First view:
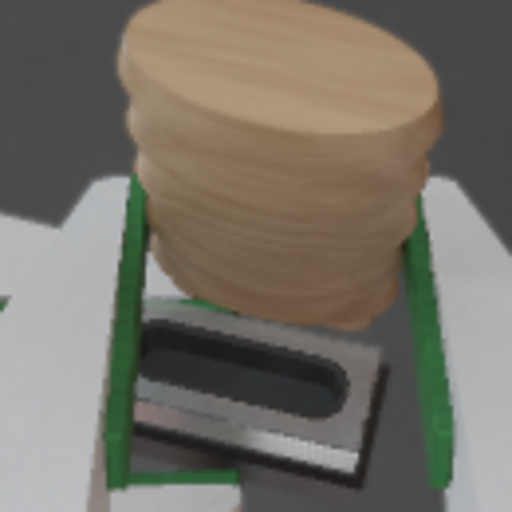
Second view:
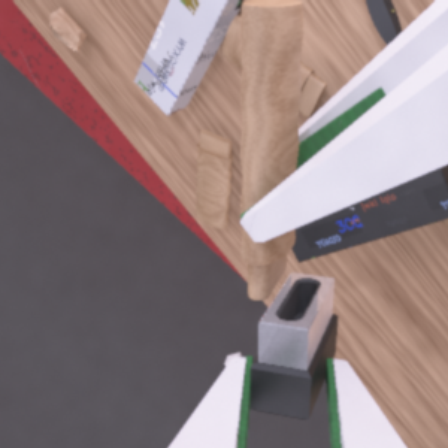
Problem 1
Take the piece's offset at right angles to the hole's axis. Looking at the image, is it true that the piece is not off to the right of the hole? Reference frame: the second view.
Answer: Yes
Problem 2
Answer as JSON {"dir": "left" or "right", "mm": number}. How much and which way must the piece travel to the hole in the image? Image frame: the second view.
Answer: {"dir": "right", "mm": 7.5}
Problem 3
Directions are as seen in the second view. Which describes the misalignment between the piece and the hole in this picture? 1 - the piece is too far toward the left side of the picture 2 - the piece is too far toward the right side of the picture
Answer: 1
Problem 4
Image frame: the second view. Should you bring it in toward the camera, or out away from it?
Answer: In toward the camera
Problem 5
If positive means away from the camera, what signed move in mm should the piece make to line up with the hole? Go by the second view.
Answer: -3.8 mm
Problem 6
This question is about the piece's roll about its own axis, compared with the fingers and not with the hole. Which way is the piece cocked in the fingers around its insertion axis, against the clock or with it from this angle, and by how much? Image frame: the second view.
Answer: With the clock, 13°
